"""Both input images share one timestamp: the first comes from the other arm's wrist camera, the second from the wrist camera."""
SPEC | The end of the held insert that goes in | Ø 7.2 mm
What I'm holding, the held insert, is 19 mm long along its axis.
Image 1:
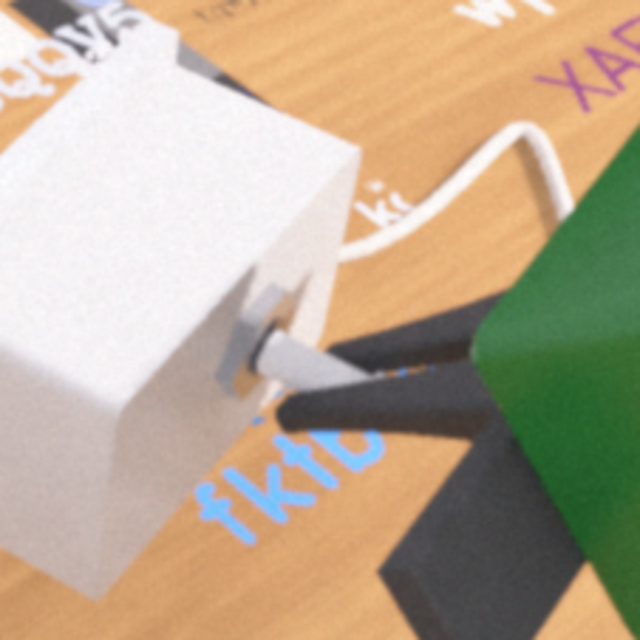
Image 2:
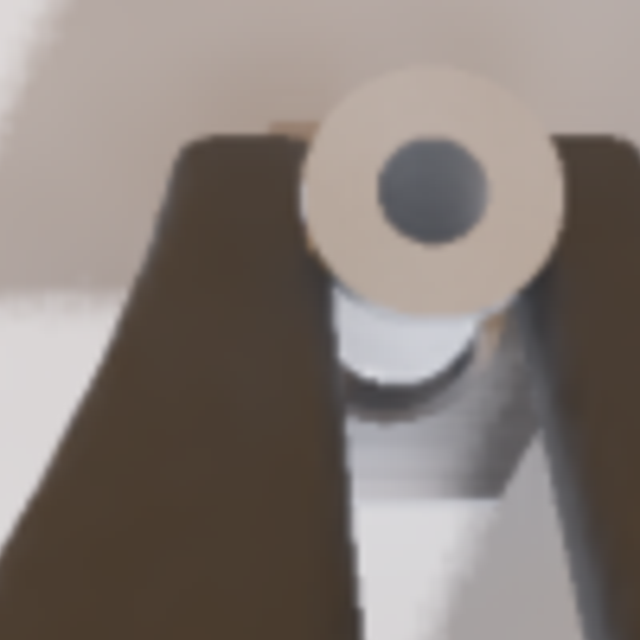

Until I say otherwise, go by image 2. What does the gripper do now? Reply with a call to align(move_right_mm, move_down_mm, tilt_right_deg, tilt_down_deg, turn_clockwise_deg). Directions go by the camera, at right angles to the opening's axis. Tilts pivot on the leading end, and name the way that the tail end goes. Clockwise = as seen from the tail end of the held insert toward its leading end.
align(-0.4, 0.0, 0, 0, 0)

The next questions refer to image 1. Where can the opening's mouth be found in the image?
[264, 347]

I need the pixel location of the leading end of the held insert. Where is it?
[269, 351]

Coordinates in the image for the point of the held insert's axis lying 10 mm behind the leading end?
[325, 380]

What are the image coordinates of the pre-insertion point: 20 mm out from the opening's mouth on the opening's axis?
[379, 404]

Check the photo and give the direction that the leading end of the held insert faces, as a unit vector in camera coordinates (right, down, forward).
[-0.81, -0.44, 0.39]

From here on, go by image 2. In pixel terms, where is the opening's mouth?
[384, 307]

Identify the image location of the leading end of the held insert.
[395, 302]

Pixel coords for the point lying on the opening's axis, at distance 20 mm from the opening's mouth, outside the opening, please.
[420, 191]

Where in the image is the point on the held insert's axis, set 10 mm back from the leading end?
[413, 248]

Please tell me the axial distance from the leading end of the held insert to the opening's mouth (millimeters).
1 mm

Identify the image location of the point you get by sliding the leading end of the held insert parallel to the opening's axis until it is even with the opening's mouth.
[394, 307]

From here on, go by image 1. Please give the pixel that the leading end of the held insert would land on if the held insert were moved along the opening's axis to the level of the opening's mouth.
[263, 348]
